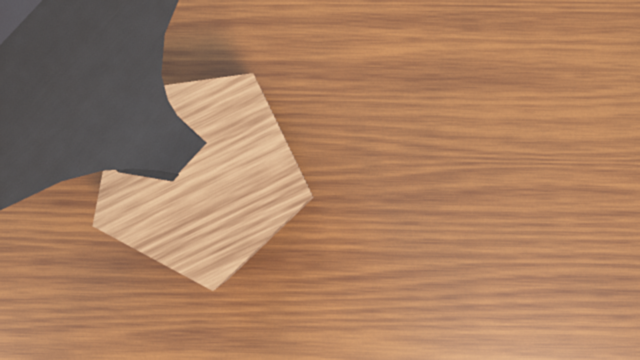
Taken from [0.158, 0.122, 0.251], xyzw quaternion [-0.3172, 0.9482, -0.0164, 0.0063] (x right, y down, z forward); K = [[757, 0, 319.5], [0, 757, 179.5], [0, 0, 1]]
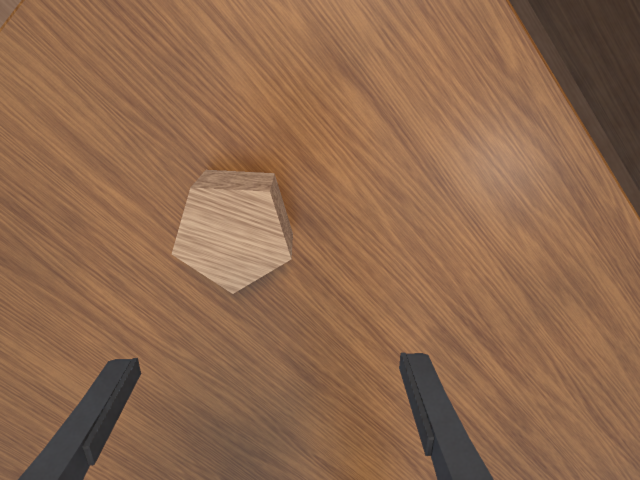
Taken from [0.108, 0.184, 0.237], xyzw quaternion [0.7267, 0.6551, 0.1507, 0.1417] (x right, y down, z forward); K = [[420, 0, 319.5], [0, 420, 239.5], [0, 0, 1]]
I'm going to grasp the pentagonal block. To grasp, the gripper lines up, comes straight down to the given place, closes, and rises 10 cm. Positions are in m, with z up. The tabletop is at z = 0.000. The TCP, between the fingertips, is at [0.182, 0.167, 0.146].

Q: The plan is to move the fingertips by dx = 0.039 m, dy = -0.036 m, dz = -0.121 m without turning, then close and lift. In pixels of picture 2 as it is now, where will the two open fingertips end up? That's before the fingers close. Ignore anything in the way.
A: [172, 282] and [295, 280]

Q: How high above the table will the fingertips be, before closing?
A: 0.025 m

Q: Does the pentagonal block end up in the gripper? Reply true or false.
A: false
